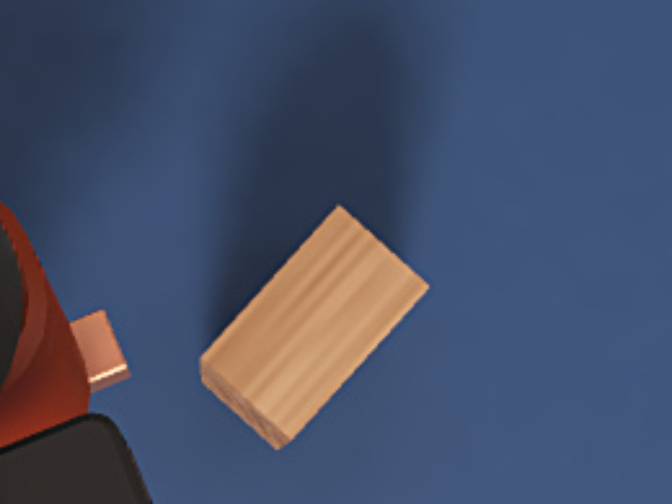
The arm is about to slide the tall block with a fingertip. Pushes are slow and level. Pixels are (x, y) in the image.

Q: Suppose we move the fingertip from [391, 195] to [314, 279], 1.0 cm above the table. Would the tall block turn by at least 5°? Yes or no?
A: Yes
